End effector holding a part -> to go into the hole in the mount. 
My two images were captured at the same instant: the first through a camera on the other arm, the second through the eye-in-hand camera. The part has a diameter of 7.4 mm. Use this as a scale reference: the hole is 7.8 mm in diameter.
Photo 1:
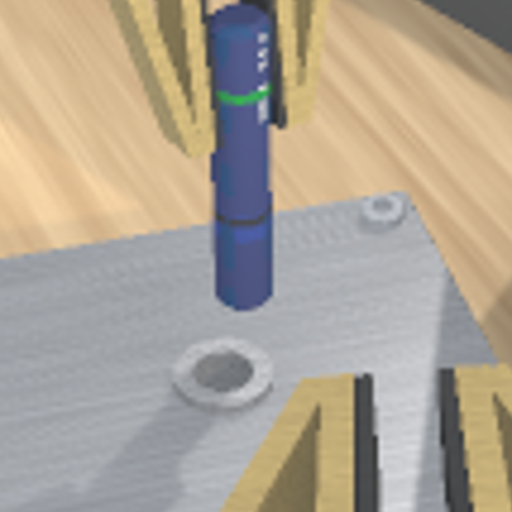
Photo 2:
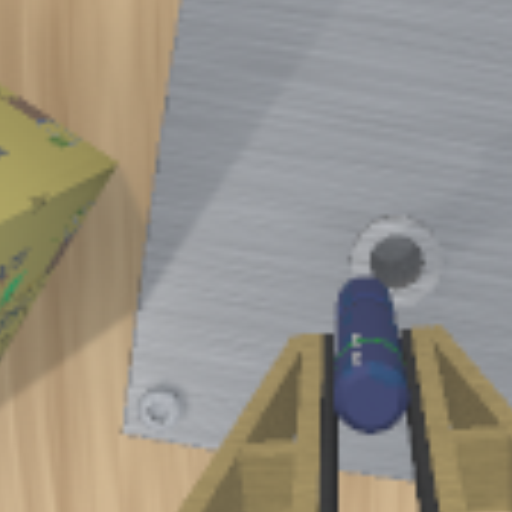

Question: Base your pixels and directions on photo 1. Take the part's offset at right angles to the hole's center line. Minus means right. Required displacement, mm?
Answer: 3 mm
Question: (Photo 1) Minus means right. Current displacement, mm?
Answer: -3 mm
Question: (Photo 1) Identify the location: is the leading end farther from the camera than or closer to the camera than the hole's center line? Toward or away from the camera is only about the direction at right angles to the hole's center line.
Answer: Farther
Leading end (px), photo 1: (244, 297)
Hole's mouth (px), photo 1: (223, 371)
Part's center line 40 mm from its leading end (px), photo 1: (238, 35)
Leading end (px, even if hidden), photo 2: (364, 301)
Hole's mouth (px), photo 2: (396, 262)
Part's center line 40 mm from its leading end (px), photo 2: (370, 392)
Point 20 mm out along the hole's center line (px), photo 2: (403, 293)
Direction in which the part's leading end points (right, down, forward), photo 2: [0.01, -0.16, 0.99]
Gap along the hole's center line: 8 mm
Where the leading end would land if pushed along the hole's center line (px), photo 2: (363, 288)
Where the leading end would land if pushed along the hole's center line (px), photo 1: (244, 343)
